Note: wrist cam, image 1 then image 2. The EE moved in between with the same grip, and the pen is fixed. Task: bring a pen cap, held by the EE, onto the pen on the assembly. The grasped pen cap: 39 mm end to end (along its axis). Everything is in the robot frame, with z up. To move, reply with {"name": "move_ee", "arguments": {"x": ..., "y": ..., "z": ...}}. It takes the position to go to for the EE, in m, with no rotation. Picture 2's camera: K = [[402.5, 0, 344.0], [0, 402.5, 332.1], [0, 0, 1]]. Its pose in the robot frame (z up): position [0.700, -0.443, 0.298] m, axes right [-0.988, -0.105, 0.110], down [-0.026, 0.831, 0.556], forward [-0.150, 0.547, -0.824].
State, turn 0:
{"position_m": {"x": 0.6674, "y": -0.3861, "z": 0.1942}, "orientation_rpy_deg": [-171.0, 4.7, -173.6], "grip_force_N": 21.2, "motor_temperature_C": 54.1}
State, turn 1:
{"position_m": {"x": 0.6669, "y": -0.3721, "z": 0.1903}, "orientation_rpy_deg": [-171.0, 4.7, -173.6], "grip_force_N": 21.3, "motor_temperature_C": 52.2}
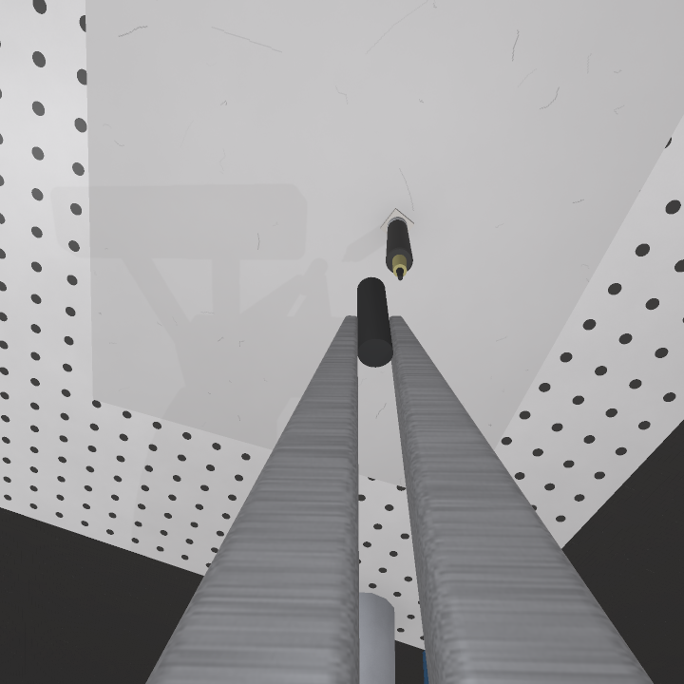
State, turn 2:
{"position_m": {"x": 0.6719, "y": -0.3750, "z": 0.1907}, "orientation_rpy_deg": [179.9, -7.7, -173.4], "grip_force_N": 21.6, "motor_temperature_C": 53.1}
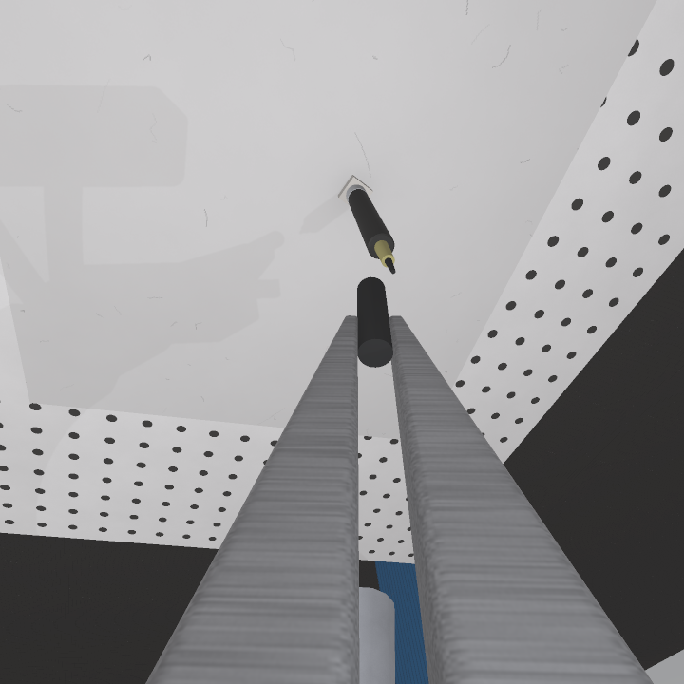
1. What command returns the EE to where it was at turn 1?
{"name": "move_ee", "arguments": {"x": 0.6669, "y": -0.3721, "z": 0.1903}}
